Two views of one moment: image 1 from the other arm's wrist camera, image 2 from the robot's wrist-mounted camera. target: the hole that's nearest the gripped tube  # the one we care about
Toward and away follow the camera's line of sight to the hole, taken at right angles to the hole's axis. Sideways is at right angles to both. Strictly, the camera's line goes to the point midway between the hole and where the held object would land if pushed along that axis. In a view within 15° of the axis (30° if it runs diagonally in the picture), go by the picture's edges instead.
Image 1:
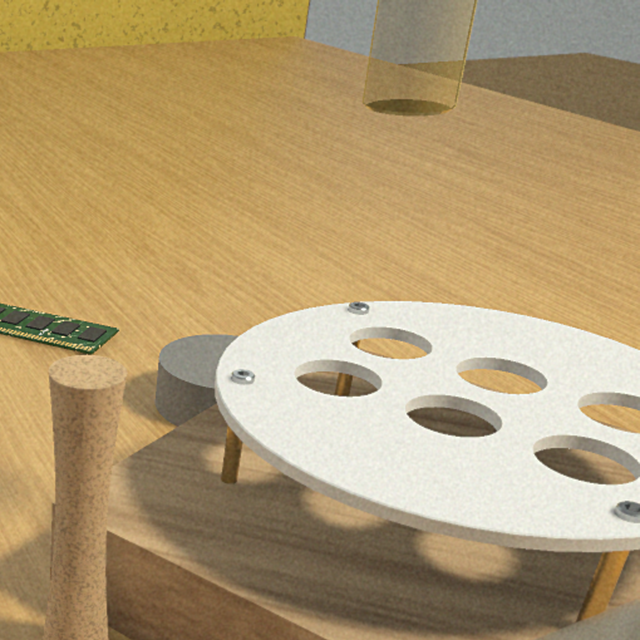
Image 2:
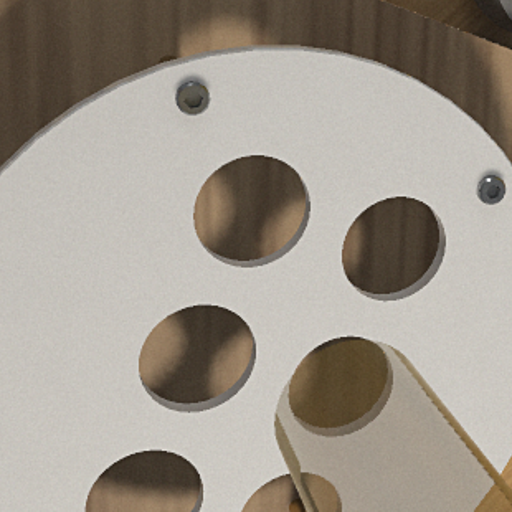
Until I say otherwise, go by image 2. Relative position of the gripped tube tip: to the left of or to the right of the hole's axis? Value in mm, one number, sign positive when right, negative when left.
-2.3

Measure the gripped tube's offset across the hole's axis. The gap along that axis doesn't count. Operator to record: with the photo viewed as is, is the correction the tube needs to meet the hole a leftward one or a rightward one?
Rightward

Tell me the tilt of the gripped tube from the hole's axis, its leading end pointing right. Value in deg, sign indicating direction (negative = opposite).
0.5

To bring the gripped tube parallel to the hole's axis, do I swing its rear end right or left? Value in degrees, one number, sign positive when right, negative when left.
0.5

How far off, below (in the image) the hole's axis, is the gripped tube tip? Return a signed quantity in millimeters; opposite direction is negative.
4.2

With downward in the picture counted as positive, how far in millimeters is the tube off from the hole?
+4.2 mm

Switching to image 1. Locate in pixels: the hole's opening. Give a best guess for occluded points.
(337, 377)

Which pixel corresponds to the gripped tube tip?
(407, 107)

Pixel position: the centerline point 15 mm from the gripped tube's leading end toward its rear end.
(419, 41)

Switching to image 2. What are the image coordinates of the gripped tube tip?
(348, 408)

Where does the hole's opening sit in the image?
(253, 211)

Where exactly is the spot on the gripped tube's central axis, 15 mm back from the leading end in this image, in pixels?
(381, 462)

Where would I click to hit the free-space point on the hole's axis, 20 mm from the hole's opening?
(274, 244)

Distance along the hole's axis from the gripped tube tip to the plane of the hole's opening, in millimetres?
75.8 mm

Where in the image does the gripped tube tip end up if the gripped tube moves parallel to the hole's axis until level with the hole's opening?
(243, 232)

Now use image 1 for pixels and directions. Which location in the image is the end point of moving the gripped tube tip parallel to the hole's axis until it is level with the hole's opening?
(352, 383)

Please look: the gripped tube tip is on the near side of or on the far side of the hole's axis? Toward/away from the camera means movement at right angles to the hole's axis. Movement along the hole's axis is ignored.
Near side

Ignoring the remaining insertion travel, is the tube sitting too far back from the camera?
No.
